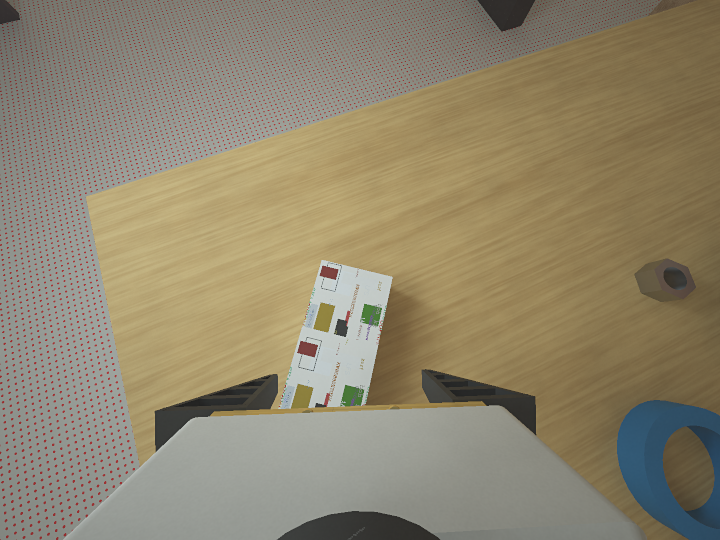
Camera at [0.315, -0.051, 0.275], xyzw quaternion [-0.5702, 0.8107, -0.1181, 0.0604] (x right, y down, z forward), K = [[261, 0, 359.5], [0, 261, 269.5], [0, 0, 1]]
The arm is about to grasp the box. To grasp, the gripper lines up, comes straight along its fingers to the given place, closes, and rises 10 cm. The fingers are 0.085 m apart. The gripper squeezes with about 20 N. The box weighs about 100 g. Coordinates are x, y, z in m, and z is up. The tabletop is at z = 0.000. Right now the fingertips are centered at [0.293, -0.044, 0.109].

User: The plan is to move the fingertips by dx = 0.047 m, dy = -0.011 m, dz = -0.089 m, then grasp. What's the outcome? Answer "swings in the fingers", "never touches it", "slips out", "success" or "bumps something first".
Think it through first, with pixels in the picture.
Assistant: Open fingertips: [300, 314] and [388, 312]
Their height above the table: 0.020 m
Way in: clear.
The fingers overlap it by 0.022 m from their tips.
Width at the pads: 0.075 m
Once gripped, the pads press on it about 15° from head-on.
Weight: about 100 g
Center of mass: [337, 349]
The pads can hold that.
Answer: success

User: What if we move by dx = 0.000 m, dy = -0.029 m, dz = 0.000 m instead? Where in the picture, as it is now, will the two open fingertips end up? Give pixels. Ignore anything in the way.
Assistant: [325, 364] and [465, 360]

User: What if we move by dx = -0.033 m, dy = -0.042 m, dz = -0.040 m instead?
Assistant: [362, 399] and [477, 394]

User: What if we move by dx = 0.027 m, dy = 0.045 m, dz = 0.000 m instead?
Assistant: [190, 365] and [335, 360]

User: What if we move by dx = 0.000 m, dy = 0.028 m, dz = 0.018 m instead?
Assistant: [213, 410] and [381, 403]
